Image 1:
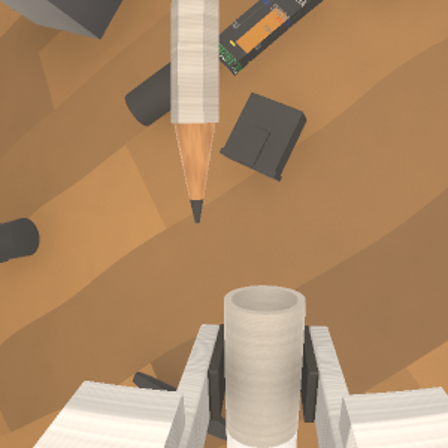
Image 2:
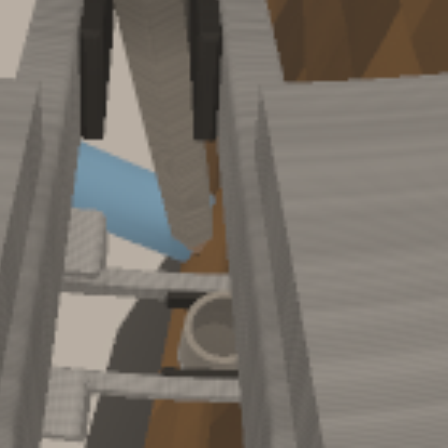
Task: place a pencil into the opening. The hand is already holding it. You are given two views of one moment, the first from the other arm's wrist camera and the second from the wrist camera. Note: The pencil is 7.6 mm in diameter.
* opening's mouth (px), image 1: (264, 298)
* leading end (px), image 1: (197, 222)
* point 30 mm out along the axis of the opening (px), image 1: (267, 134)
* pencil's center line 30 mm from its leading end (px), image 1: (194, 35)
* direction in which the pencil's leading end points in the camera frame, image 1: [0.00, 0.98, 0.21]
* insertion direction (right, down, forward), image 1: [-0.01, 0.99, 0.11]
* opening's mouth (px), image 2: (224, 326)
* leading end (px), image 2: (197, 253)
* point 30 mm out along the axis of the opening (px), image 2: (239, 294)
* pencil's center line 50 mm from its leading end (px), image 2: (179, 153)
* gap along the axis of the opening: 15 mm
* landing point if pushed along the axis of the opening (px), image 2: (193, 272)
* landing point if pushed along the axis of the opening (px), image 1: (199, 310)
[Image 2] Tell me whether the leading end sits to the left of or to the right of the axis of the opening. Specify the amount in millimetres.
left, 6 mm
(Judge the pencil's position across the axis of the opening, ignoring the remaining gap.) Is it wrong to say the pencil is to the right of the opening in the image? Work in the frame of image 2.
Yes
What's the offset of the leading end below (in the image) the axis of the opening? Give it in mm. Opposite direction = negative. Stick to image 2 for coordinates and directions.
-12
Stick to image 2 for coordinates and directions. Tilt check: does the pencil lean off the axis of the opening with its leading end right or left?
right
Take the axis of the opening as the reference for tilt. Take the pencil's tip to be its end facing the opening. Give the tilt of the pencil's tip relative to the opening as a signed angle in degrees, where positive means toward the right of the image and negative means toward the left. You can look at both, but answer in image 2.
+6°
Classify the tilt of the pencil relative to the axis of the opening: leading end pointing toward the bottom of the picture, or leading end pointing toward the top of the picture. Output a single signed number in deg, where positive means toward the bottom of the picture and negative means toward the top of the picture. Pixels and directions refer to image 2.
1
